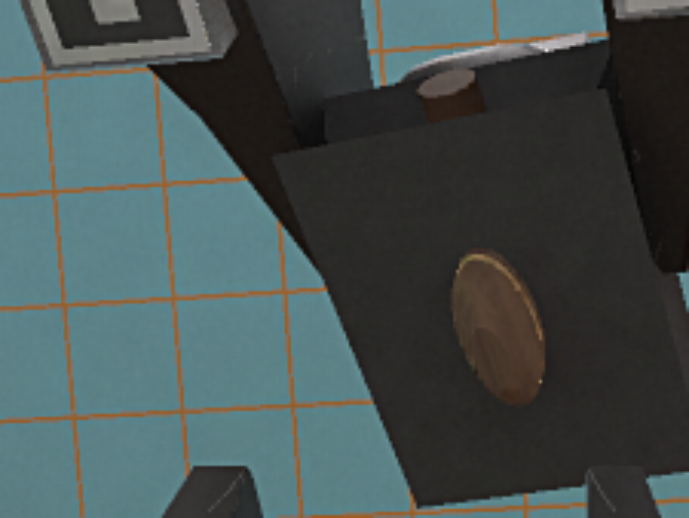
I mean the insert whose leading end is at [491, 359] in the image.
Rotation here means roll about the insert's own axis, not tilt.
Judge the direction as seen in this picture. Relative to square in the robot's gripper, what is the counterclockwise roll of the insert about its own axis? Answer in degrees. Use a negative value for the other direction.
7

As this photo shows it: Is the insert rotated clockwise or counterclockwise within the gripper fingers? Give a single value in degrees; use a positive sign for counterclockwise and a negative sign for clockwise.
7
